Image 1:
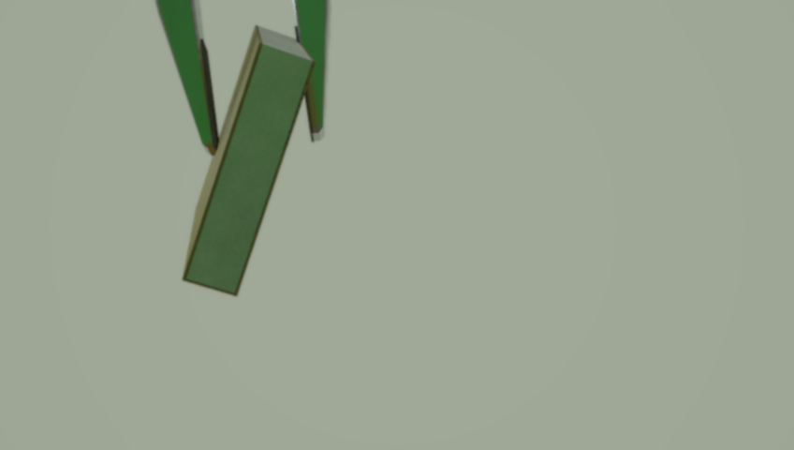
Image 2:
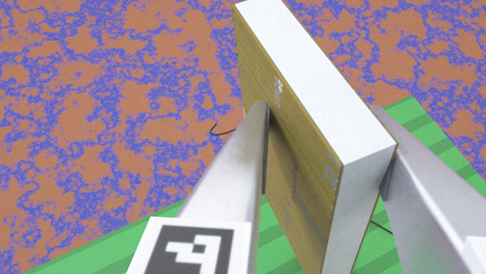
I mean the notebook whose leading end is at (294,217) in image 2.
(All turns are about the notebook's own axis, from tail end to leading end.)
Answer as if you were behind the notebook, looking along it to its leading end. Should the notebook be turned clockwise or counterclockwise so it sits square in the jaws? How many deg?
Clockwise, 27°
